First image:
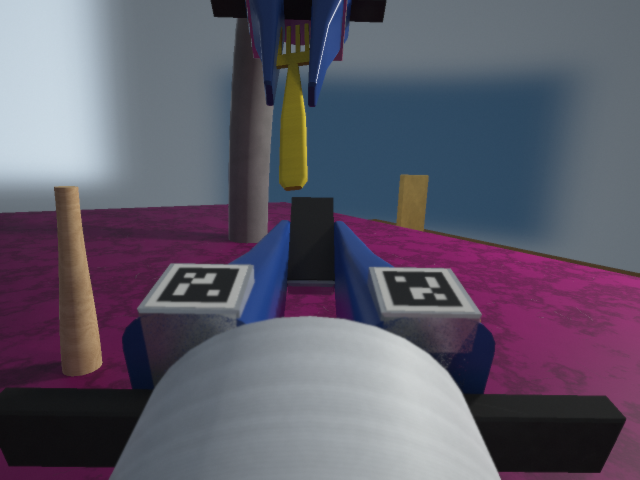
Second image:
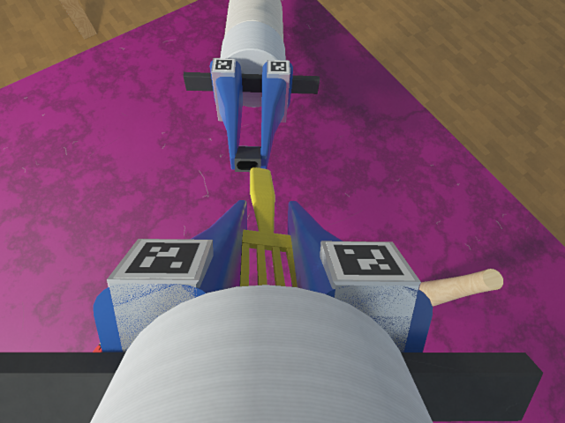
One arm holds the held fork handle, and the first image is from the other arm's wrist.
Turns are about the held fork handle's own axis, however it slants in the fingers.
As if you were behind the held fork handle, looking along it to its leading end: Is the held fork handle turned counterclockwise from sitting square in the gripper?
no
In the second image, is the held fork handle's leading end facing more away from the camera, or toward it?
away
